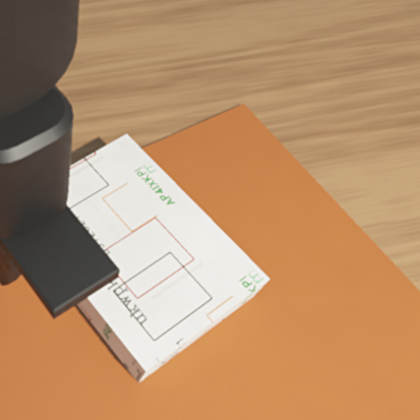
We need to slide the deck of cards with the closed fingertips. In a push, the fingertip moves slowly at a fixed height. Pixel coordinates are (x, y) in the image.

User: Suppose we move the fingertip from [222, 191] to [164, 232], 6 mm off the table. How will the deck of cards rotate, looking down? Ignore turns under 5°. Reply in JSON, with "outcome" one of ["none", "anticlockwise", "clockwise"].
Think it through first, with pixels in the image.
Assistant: In the image, it goes mostly left.
The center of mass is at [132, 248]. Projected to the push's height, it's at [130, 252].
The push's line passes through the center of mass.
Pushing left, through the center of mass, slides it with almost no turn.
Answer: {"outcome": "none"}
